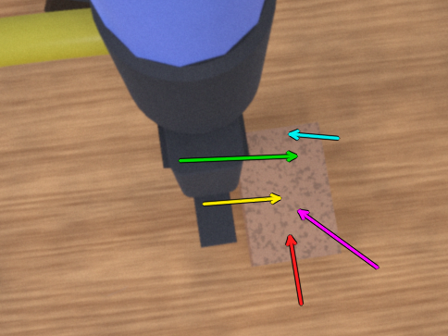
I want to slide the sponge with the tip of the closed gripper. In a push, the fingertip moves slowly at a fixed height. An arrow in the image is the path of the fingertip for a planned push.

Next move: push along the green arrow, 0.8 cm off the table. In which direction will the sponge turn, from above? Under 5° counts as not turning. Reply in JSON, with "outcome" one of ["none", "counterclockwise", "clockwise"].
{"outcome": "clockwise"}
